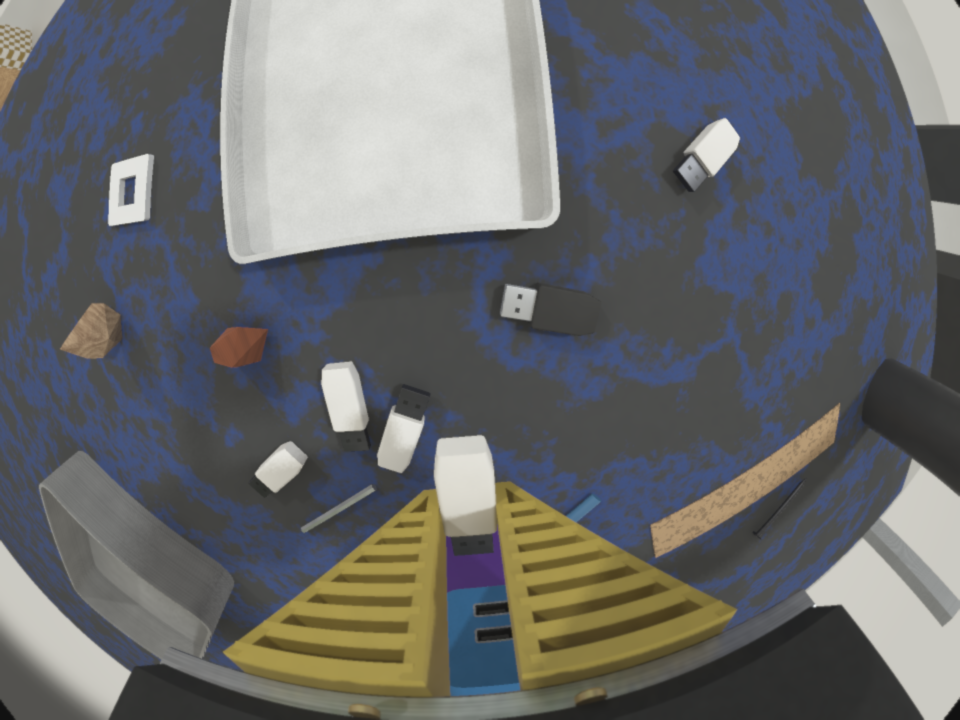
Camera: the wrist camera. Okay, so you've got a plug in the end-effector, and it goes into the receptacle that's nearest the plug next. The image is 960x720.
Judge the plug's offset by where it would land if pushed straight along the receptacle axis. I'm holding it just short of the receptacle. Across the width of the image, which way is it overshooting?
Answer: To the left.
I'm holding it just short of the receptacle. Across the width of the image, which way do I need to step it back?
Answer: To the right.
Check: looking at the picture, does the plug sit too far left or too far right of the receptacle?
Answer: Too far left
